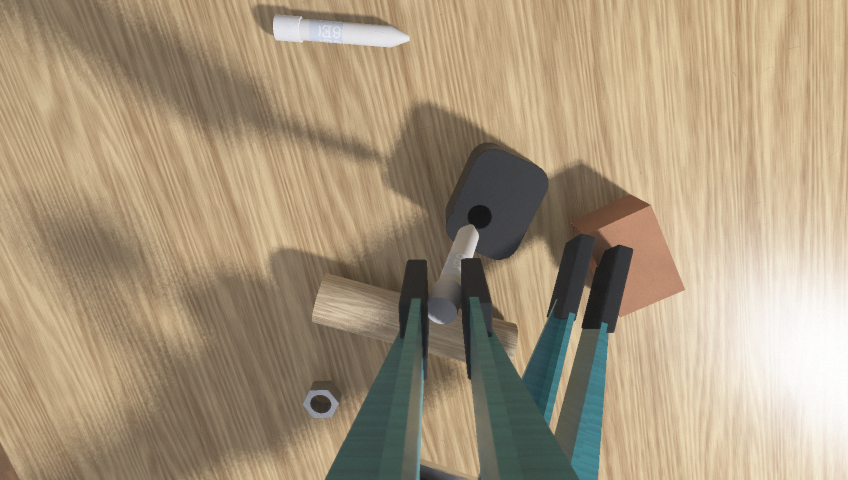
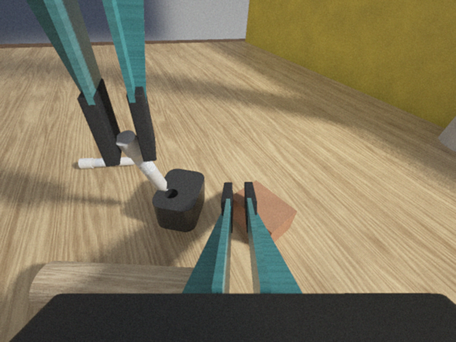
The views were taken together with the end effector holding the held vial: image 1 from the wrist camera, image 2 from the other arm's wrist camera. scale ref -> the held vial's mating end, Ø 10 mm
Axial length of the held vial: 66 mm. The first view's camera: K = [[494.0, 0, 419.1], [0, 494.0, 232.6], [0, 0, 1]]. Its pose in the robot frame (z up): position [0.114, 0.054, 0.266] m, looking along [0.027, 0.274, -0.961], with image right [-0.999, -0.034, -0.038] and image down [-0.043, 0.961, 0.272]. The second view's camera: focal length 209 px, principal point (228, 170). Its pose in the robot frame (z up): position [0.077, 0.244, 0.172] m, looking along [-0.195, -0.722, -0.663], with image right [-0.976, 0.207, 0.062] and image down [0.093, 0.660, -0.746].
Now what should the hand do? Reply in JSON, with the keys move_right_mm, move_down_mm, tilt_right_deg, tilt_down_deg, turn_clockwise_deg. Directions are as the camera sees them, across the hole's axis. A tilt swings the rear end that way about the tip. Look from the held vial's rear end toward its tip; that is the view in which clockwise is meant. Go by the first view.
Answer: {"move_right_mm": 4.4, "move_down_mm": -2.7, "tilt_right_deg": 13, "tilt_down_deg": -13, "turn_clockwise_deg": 0}
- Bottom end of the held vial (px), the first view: (471, 226)
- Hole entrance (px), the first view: (479, 216)
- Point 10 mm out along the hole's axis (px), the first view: (481, 222)
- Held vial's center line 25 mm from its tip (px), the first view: (461, 253)
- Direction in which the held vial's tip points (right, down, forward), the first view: [0.25, -0.47, 0.84]
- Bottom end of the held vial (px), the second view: (164, 189)
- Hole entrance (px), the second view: (171, 193)
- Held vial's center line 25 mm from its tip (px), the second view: (152, 174)
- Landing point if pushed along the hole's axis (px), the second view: (166, 196)
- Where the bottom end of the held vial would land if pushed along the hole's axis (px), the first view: (470, 222)

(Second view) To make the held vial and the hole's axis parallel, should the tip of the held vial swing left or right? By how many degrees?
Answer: 14 deg left

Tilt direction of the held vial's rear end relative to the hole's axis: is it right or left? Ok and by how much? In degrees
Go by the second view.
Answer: 14 deg left

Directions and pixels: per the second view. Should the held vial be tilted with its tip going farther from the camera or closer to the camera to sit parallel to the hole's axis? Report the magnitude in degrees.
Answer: 12 deg closer

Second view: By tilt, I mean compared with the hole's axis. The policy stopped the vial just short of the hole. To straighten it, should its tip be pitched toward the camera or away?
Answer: Its tip should be pitched toward the camera.

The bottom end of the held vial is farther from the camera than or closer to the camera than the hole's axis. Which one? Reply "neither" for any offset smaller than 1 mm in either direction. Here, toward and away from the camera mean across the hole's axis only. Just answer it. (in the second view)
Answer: Closer
